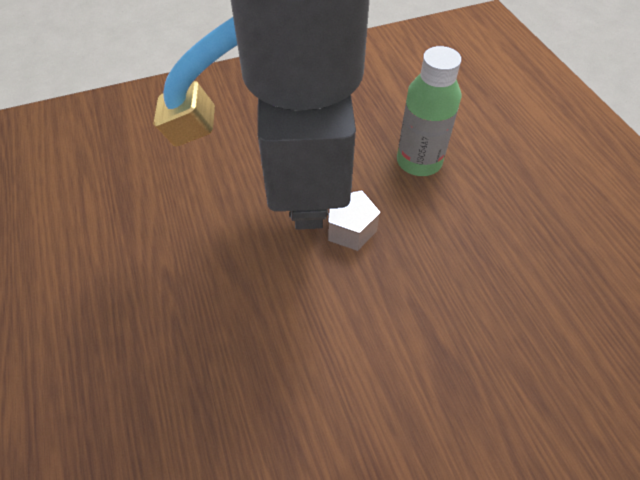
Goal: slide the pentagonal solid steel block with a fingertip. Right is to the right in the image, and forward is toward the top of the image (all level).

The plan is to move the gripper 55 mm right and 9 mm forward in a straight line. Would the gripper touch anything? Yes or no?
Yes
